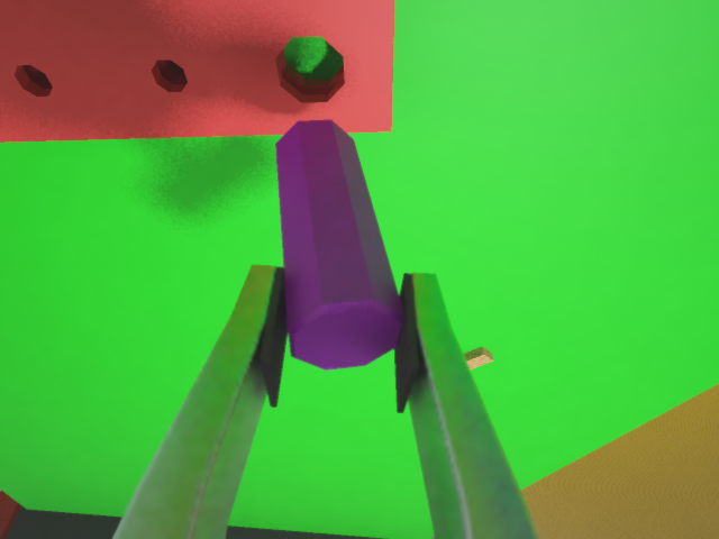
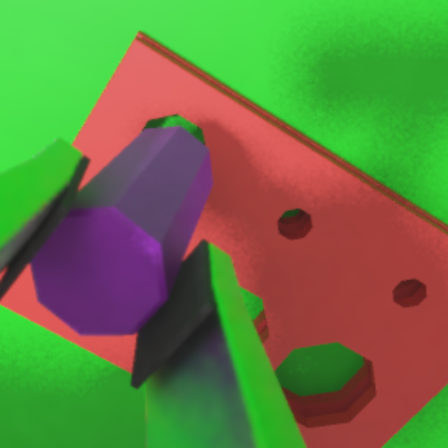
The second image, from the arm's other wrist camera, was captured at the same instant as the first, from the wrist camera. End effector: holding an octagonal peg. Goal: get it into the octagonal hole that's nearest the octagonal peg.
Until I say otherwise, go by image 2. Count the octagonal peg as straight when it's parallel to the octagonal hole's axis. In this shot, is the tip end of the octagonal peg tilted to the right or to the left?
It's tilted to the right.
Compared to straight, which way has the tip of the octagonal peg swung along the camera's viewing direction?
Away from the camera
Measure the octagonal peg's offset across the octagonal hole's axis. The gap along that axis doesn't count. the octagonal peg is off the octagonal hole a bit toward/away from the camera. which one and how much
toward, 9.9 mm
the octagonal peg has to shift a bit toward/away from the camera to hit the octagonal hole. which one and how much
away, 9.9 mm
